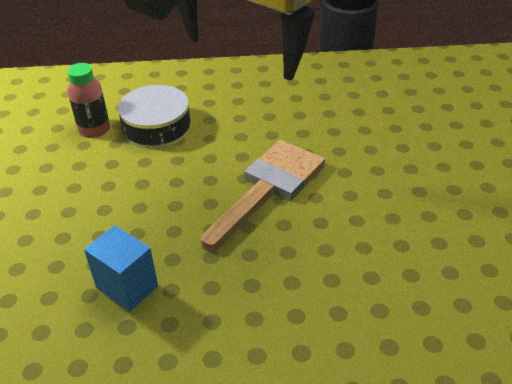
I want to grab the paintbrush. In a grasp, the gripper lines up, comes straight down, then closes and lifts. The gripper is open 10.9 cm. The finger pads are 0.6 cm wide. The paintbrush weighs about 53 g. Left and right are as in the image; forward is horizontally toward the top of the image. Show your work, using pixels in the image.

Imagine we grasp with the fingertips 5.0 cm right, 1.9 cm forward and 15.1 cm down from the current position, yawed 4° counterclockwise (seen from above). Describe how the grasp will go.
Open fingertips: (249, 148) and (330, 182)
Their height above the table: 0.5 cm
Way in: clear.
The fingers overlap it by 0.7 cm from their tips.
Width at the pads: 6.1 cm
Once gripped, the pads press on it head-on.
Weight: about 53 g
Center of mass: (269, 184), 4.0 cm horizontally from the middle of where it's gripped
The pads can hold that.
Answer: It's held firmly, and lifts cleanly.
